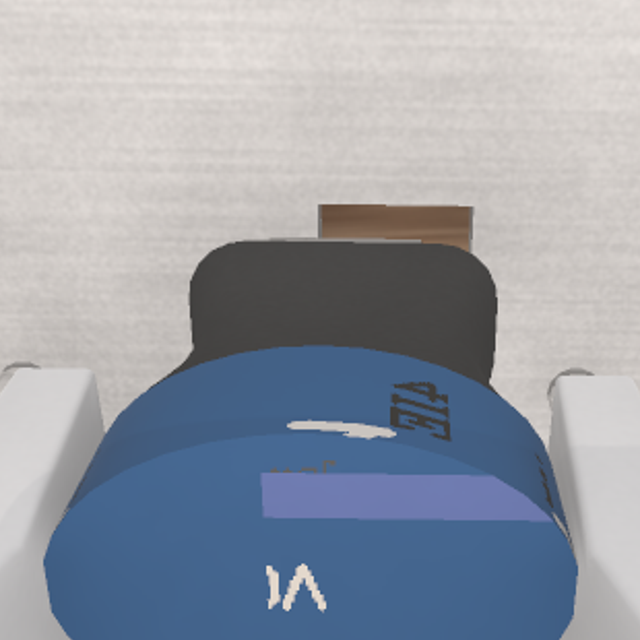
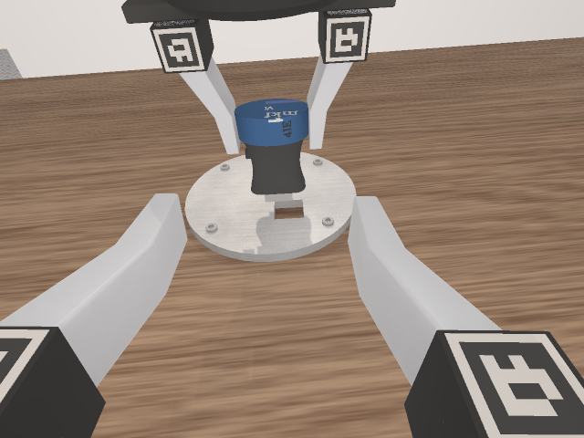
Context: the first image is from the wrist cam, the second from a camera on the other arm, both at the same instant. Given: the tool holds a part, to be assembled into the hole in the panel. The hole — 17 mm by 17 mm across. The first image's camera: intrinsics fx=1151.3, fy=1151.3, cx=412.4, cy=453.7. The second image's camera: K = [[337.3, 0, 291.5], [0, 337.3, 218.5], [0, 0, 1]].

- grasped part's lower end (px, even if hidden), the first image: (346, 306)
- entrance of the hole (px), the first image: (394, 279)
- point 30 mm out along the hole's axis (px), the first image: (393, 396)
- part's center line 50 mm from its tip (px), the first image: (312, 589)
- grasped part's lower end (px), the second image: (279, 193)
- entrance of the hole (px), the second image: (288, 209)
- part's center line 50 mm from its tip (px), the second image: (271, 108)
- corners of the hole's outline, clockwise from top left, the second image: (274, 201), (302, 199), (304, 217), (274, 219)
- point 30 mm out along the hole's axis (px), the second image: (285, 165)
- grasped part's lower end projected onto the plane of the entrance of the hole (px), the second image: (280, 208)
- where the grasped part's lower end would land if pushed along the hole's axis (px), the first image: (350, 270)
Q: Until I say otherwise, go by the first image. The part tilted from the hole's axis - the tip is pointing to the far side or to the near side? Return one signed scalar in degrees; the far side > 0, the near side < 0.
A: 0.0
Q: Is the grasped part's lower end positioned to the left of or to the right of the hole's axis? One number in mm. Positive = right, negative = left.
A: -5
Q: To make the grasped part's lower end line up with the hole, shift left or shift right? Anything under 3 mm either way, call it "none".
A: right
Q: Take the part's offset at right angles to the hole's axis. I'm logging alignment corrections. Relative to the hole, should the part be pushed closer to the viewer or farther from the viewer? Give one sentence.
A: It should be pushed farther from the viewer.
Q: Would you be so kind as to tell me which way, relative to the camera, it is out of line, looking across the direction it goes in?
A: Toward the camera
